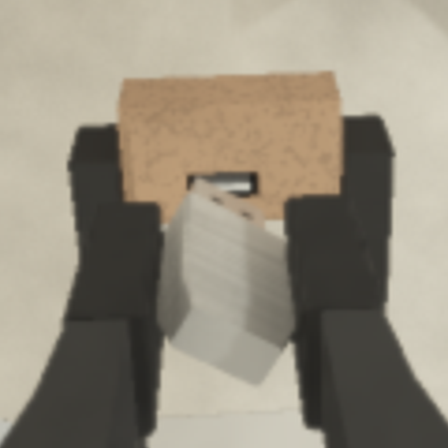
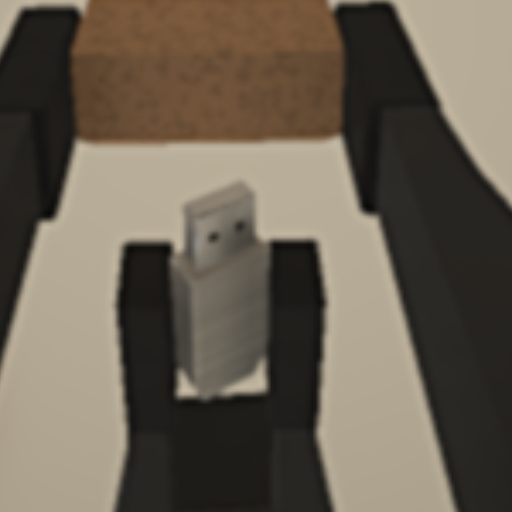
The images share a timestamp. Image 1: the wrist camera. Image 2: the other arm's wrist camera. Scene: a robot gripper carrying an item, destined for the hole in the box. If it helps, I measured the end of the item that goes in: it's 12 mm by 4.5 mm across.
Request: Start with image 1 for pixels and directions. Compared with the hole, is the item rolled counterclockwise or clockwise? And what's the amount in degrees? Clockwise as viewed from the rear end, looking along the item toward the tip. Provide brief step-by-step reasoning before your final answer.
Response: Across its tip, its midline runs from (190,187) to (257,222)
Matched to the hole, that would run from (185,206) to (262,203)
So it's rolled about 31° clockwise
Final answer: Clockwise, 31°
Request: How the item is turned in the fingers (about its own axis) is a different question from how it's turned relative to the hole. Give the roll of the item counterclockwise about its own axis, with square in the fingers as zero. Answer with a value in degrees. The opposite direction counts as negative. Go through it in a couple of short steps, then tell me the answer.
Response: Across its tip, its midline runs from (190,187) to (257,222)
Square in the fingers, that would run from (185,206) to (262,203)
So it's rolled about 31° clockwise
Final answer: -31
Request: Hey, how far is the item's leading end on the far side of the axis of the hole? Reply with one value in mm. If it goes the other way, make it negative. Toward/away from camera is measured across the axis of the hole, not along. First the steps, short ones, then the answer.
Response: Image 1: tip at (224,205), hole at (223,185)
Image 2: tip at (219,197), hole at (220,121)
Let g be the gap along the axis, d the offset away from image 1's camera, and s the offset to the right in image 1
s ≈ 0.1 mm
In image 1 it looks 3.1 mm out along the axis: 0.46 g + 0.89 d = 3.1
In image 2 it looks 12.8 mm out along the axis: 0.87 g + 0.5 d + 0.01 s = 12.8
Solving: g = 18.1 mm, d = -5.9 mm
Final answer: -5.9
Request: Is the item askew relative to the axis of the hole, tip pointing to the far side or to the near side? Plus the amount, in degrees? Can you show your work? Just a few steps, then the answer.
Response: If it were straight, the item would be seen about 28° from end-on
It's seen about 23° from end-on
Its rear end leans 28 - 23 = 5° to the near side, so its tip points to the far side
Final answer: Far side, 5°
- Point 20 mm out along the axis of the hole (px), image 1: (224,242)
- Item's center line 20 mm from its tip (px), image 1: (225,260)
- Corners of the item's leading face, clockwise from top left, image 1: (197,176), (264,210), (250,233), (183,199)
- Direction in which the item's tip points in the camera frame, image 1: [-0.03, -0.38, 0.92]
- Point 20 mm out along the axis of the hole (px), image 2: (221,227)
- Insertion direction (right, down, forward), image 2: [-0.01, -0.92, -0.40]
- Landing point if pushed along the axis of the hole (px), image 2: (218,103)
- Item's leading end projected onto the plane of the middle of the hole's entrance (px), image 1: (223,155)
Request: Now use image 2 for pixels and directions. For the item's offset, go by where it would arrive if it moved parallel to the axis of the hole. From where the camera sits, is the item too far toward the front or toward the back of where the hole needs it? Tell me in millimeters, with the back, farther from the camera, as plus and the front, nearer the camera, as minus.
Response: +5.7 mm
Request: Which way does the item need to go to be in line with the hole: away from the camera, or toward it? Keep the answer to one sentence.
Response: It needs to go toward the camera.
